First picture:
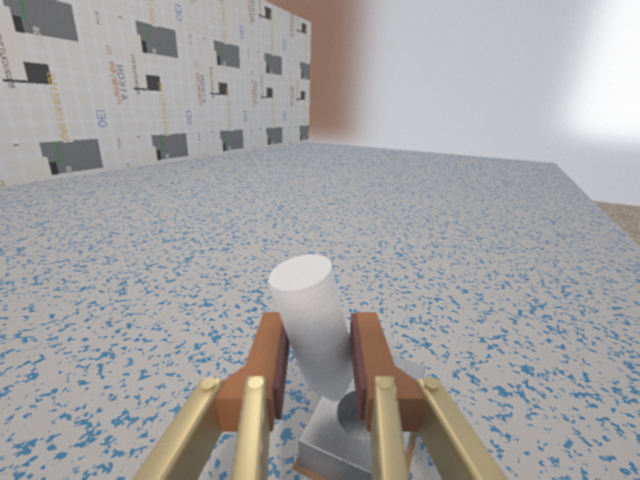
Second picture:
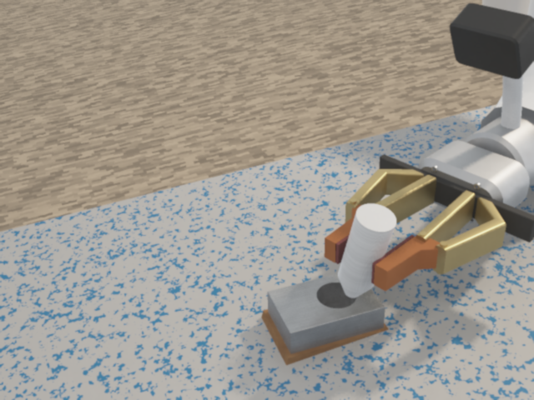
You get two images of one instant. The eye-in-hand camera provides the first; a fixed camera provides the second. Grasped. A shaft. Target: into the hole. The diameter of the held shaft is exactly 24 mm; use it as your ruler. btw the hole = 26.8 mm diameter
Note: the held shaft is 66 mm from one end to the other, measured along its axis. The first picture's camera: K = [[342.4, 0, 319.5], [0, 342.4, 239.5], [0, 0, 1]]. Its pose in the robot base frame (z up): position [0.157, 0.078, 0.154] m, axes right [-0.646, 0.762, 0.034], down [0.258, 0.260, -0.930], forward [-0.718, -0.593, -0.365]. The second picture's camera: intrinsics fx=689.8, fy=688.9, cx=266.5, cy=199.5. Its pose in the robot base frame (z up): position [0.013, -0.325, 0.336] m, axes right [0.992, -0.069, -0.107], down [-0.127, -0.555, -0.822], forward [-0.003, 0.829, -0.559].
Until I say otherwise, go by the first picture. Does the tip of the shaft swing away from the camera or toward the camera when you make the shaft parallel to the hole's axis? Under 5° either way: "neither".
neither
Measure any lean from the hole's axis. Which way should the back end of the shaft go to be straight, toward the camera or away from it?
Away from the camera, by 3°.
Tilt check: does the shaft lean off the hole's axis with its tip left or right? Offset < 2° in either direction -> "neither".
right
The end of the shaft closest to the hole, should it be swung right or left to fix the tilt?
It should be swung left.
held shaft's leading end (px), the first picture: (335, 392)
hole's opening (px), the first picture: (365, 413)
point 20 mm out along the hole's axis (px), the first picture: (367, 382)
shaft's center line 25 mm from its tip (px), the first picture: (323, 352)
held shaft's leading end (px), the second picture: (351, 292)
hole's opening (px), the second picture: (336, 295)
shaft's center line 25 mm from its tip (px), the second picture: (360, 265)
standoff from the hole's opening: 11.8 mm
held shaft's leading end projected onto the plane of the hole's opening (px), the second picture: (351, 306)
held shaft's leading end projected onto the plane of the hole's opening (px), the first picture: (335, 409)
